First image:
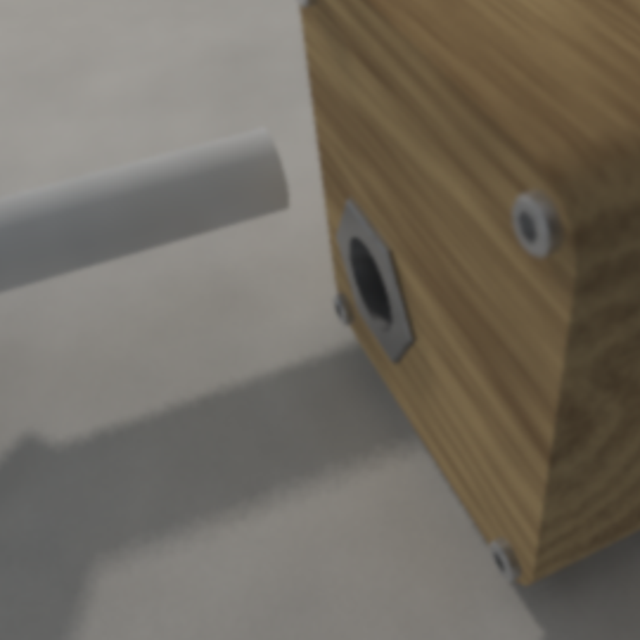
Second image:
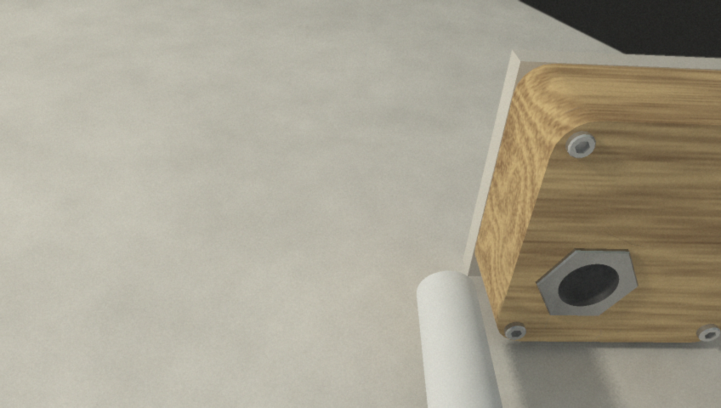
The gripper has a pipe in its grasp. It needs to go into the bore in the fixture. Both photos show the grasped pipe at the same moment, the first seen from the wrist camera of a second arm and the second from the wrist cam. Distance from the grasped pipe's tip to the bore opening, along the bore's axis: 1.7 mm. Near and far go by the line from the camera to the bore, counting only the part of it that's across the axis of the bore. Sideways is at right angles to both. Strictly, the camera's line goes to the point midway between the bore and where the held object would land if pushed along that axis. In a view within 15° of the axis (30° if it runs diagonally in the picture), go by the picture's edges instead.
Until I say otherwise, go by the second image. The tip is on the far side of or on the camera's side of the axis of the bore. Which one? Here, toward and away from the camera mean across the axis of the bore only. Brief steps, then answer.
The second image: tip at [446, 292], bore at [588, 285]
The first image: tip at [275, 168], bore at [369, 284]
Let g be the gap along the axis, d the offset away from the second image's camera, and s the offset to the right in the second image
s ≈ -34.6 mm
In the second image it looks -11.8 mm out along the axis: 0.78 g + 0.62 d + 0.09 s = -11.8
In the first image it looks -26.1 mm across the axis (down is positive): 0.95 d + 0.31 s = -26.1
Solving: g = 1.7 mm, d = -16.2 mm
Answer: Camera's side
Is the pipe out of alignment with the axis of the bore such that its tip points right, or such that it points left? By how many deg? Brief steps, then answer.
Tip at [446, 292]
20 mm back along its center line: [456, 356]
If it were straight, that would be at [460, 356]
The difference has a component of 3.5 px left
At about 4.36 px/mm, that's 3.5 / 4.36 = 0.8 mm
Its back end leans asin(0.8 / 20) = 2° that way, so its tip points right
Answer: Right, 2°
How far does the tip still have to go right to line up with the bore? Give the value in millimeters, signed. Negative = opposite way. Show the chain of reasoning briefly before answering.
Tip at [446, 292], bore at [588, 285]
Gap along the axis ≈ 1.7 mm
Pushed straight in, it lands at [444, 287]
Its miss has a component of 135.1 px left
Scale that way ≈ 3.91 px/mm
Offset = 135.1 / 3.91 = 34.6 mm
Answer: 34.6
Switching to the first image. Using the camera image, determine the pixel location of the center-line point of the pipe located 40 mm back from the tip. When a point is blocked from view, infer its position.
[55, 230]
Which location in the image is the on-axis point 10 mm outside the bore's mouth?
[310, 306]
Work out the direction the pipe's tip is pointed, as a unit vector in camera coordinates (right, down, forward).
[0.91, -0.31, 0.25]
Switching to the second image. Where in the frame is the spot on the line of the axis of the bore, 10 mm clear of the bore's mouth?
[603, 315]
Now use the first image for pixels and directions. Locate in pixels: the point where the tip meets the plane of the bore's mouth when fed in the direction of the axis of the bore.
[284, 166]
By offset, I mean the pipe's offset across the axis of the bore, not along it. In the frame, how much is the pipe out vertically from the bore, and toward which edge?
23.5 mm, toward the top edge
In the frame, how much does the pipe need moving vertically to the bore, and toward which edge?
23.5 mm, toward the bottom edge
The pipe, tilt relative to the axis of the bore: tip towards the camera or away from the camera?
Towards
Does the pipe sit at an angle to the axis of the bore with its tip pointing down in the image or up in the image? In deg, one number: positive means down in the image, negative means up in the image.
2
